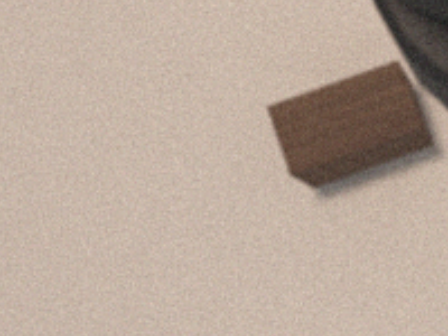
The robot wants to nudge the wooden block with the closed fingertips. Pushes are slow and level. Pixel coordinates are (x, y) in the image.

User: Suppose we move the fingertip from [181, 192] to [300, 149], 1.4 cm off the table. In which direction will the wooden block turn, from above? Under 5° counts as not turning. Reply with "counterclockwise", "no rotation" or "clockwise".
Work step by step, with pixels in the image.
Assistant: In the image, it goes mostly right.
The center of mass is at [354, 126].
The push's line passes through the center of mass.
Pushing right, through the center of mass, slides it with almost no turn.
Answer: no rotation
